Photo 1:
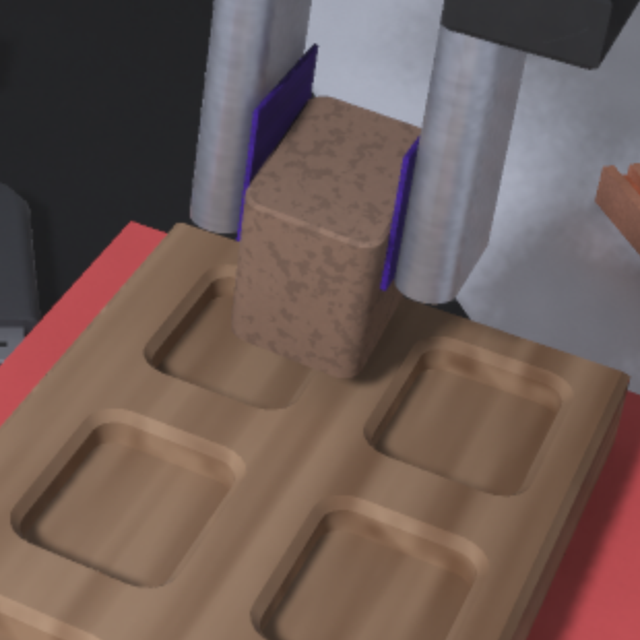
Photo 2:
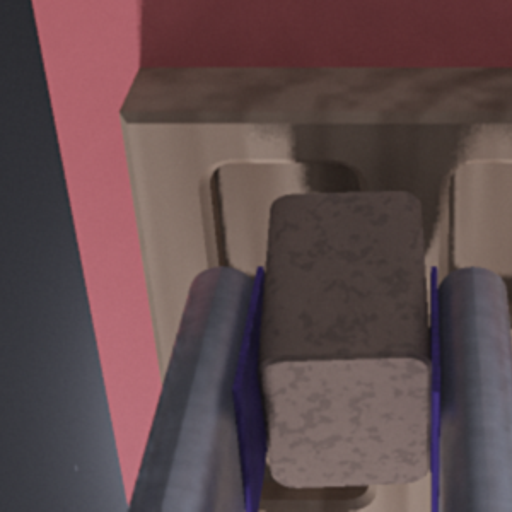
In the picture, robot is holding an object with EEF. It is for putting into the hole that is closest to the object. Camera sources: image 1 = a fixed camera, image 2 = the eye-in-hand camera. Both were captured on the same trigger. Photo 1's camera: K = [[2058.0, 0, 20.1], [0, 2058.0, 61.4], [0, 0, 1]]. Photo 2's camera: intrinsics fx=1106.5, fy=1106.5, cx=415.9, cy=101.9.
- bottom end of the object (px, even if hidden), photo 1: [323, 301]
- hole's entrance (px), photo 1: [249, 333]
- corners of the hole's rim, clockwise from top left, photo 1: [221, 264], [349, 308], [280, 410], [144, 359]
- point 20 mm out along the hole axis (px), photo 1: [266, 206]
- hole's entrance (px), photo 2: [287, 248]
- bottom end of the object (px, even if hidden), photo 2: [348, 259]
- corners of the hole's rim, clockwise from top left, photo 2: [205, 167], [358, 167], [363, 322], [223, 322]
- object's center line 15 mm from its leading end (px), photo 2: [348, 360]
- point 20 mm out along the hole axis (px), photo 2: [269, 357]
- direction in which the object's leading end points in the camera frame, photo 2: [-0.05, -0.64, 0.77]
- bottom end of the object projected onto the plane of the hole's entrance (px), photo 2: [351, 227]
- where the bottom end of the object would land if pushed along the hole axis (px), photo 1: [317, 341]
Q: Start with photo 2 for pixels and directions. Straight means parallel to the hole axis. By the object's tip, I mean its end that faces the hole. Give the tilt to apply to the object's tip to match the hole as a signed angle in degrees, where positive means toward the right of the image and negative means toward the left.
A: +4.0°
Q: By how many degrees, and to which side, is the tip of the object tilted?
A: 4.0° to the left
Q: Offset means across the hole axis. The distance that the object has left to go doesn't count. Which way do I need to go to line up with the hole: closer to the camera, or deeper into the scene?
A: Deeper into the scene.
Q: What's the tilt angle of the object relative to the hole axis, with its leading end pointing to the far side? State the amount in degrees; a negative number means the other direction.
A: -9.3
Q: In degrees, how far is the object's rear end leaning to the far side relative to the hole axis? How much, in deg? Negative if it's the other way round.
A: 9.3
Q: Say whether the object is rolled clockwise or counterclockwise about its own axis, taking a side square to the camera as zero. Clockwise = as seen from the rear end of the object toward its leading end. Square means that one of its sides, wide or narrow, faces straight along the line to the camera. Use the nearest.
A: counterclockwise
